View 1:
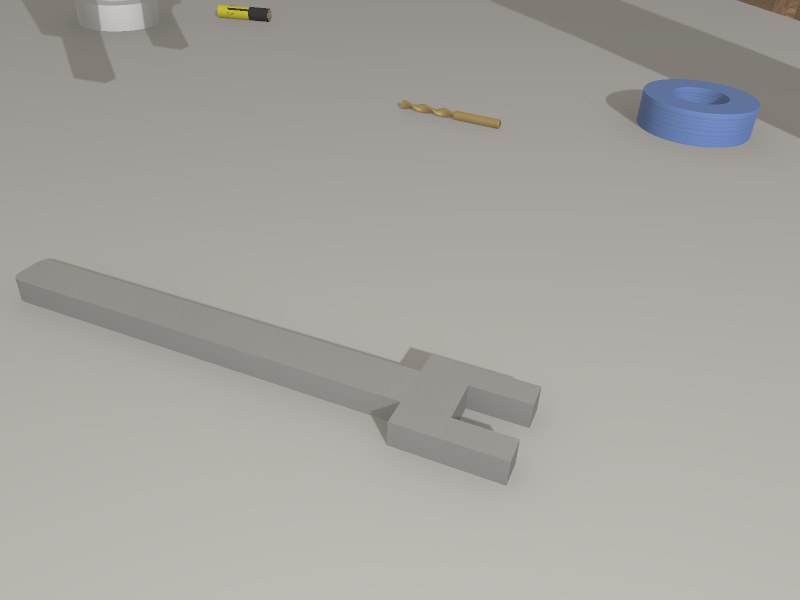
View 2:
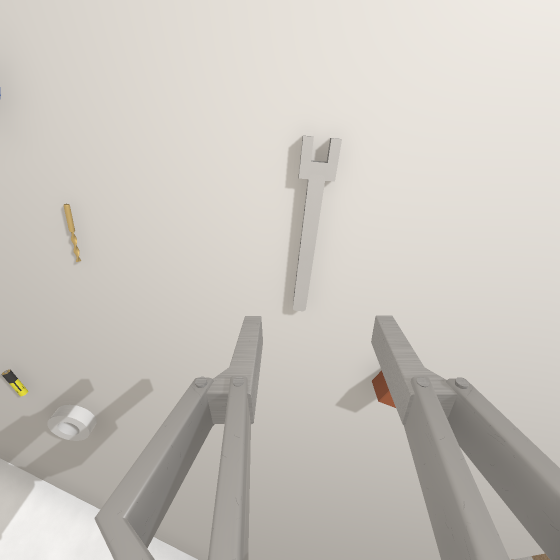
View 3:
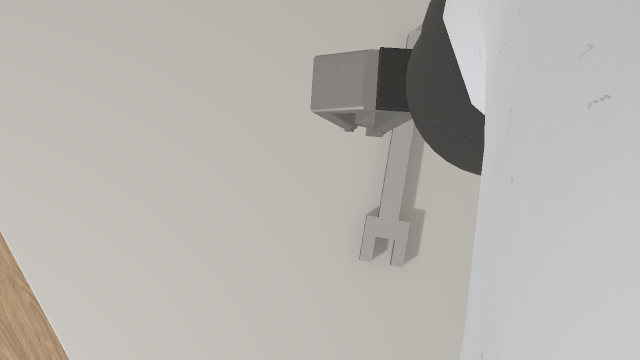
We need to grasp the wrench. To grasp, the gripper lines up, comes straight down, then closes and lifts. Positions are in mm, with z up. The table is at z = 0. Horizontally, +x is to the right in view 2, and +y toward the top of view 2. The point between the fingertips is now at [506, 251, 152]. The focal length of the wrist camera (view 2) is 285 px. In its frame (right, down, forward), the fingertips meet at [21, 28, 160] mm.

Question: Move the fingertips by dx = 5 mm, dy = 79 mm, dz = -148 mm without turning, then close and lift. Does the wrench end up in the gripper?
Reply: Yes.

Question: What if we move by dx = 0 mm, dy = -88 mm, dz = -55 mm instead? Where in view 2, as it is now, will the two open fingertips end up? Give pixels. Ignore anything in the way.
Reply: [270, 368] and [340, 368]

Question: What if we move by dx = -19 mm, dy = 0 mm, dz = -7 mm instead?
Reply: [230, 321] and [336, 321]

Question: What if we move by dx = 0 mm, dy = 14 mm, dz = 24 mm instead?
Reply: [257, 339] and [391, 338]

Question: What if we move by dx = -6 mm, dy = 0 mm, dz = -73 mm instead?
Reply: [261, 270] and [340, 269]
